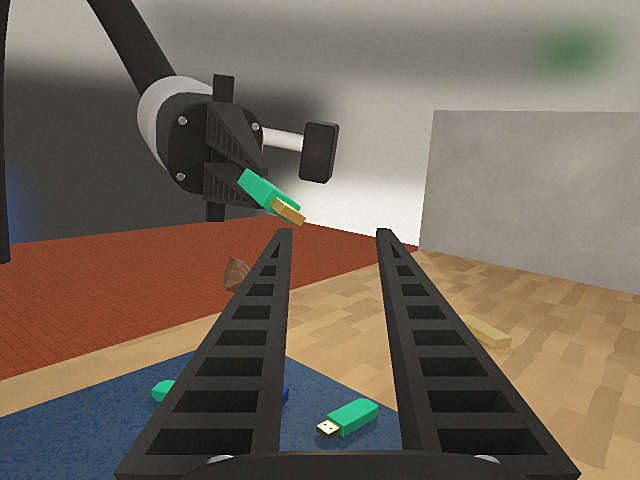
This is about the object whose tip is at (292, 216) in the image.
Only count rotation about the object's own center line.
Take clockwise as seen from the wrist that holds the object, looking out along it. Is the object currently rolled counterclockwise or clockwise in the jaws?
Counterclockwise
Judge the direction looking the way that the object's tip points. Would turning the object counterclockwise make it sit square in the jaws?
No
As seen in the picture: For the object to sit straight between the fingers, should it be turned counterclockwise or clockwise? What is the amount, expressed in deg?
Counterclockwise, 29 degrees
